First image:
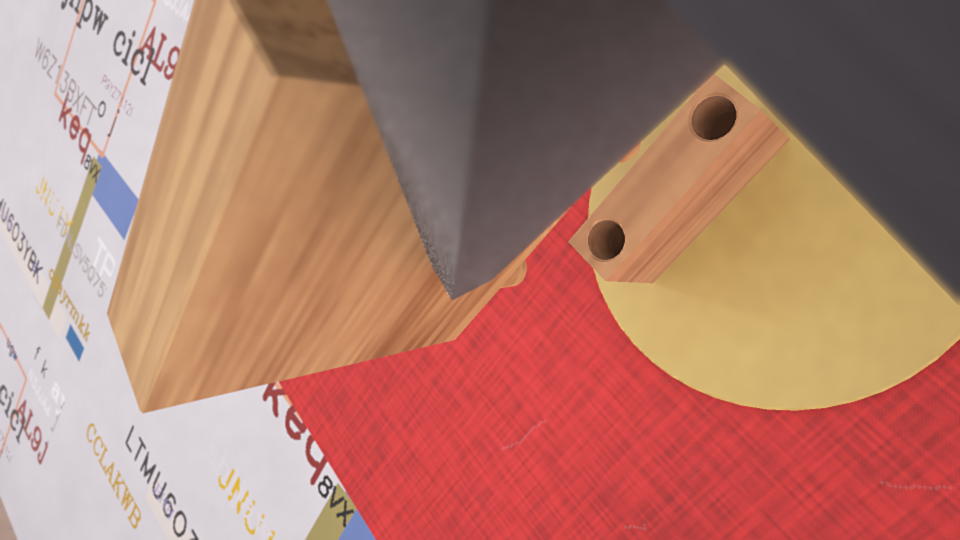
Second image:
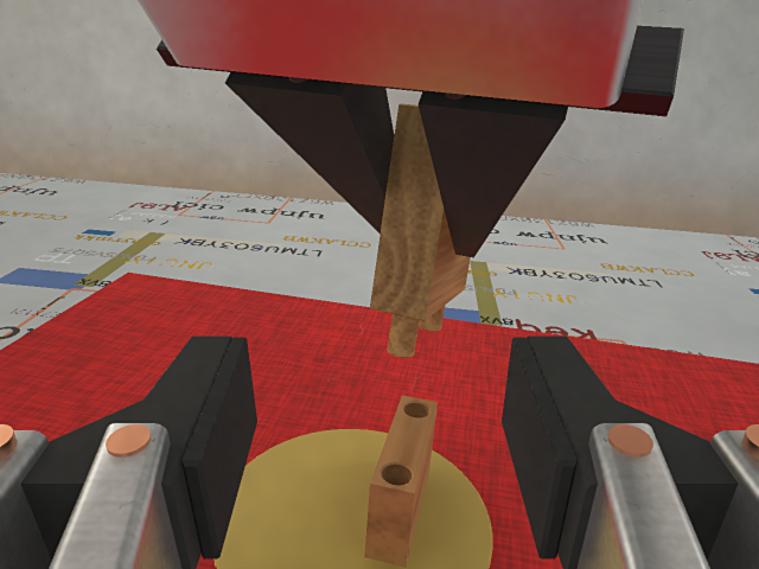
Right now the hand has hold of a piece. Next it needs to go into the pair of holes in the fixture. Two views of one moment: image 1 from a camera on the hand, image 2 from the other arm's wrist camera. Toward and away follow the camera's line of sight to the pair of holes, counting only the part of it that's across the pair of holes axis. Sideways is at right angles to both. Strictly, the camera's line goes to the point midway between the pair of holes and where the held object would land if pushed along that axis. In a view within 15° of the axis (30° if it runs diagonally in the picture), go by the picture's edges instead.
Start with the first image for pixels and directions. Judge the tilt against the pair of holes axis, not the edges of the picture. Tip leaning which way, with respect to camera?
Toward the camera.
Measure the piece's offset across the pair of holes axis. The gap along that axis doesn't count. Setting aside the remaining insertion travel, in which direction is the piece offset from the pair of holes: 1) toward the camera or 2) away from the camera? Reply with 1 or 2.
2
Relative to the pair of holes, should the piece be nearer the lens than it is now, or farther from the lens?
Nearer
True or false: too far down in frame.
True
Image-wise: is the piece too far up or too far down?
Too far down
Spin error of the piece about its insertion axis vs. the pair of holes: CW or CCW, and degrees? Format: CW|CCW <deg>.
CW 7
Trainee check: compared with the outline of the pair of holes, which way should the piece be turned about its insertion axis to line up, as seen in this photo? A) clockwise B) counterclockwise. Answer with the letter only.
B
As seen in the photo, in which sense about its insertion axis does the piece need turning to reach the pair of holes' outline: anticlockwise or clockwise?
anticlockwise
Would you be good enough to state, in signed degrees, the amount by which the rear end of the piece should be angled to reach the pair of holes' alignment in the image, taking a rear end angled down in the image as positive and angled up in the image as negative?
-10°
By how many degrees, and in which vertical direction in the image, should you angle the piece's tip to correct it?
10° down
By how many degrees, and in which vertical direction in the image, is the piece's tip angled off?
10° up
